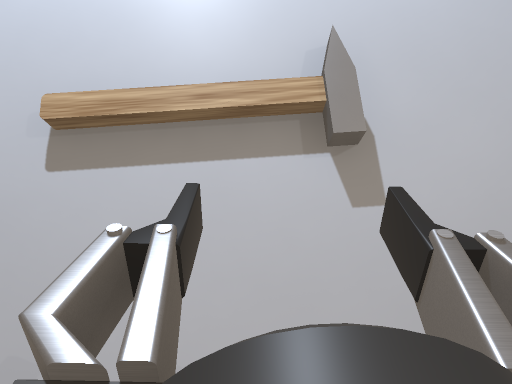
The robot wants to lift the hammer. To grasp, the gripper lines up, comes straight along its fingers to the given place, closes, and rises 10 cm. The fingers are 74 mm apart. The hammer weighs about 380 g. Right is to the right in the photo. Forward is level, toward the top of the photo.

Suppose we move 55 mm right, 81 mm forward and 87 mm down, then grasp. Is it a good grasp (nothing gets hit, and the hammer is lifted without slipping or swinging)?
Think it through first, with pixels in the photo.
Open fingertips: (302, 125) and (409, 127)
Their height above the table: 33 mm
Way in: clear.
Between the pads: nothing. They close 6 mm short of it.
Answer: No.

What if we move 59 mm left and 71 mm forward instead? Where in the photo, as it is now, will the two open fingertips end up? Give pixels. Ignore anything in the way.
(80, 58) and (240, 60)

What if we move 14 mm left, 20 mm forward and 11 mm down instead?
(174, 169) and (339, 171)

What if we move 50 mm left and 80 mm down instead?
(139, 239) and (259, 241)

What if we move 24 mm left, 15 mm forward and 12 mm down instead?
(153, 182) and (318, 184)
